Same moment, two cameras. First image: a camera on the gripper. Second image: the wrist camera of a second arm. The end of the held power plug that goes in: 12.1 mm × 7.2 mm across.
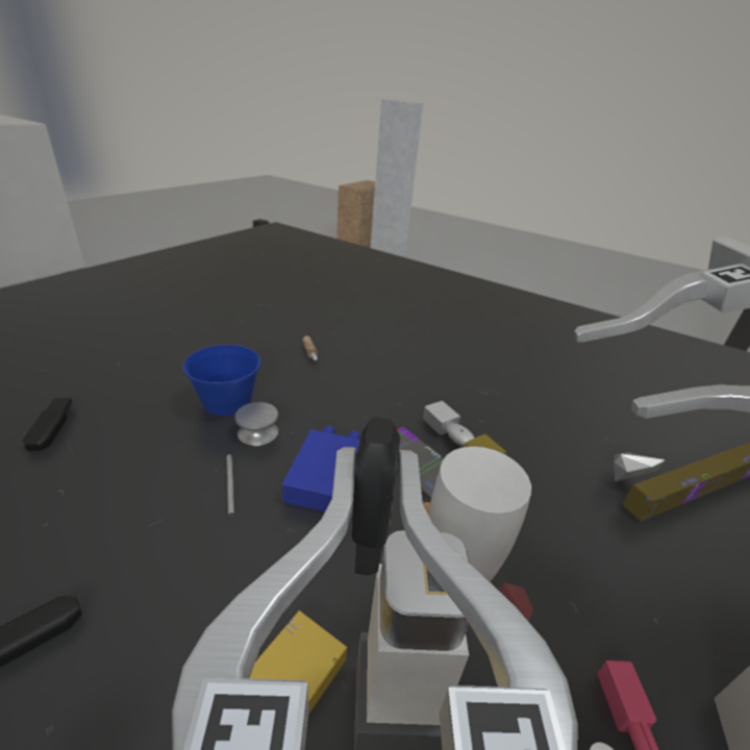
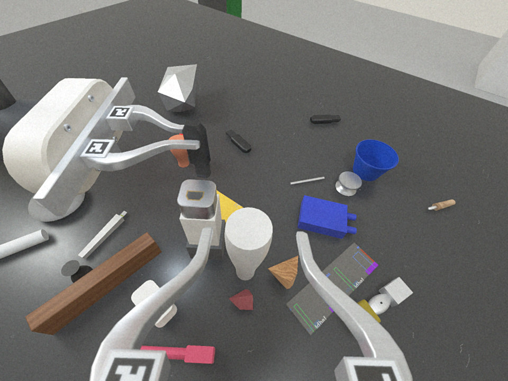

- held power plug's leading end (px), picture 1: [369, 558]
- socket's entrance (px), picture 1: [438, 573]
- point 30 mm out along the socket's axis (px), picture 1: [455, 509]
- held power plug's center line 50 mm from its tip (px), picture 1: [378, 444]
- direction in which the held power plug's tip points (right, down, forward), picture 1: [-0.06, 0.82, 0.56]
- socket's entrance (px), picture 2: [194, 195]
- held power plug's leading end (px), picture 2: [203, 174]
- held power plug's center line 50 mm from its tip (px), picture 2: [193, 128]
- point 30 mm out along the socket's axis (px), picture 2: [188, 171]
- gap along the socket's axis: 0.6 mm
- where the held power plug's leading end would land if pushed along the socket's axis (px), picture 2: [203, 175]
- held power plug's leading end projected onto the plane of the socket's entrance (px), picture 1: [369, 559]
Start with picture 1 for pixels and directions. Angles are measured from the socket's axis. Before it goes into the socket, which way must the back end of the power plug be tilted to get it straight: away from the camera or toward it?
The back end must be tilted 2° away from the camera.
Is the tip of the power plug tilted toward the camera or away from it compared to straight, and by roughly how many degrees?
Away from the camera, 2°
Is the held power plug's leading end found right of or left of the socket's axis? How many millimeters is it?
left, 22.6 mm
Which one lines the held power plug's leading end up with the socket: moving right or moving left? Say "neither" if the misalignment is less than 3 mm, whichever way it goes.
right
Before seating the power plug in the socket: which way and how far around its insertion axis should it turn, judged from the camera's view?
counterclockwise 9°
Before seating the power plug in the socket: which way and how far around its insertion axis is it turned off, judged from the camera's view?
clockwise 9°
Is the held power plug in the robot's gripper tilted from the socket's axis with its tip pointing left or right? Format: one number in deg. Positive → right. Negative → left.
1
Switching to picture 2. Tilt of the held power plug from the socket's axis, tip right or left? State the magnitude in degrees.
right, 1°
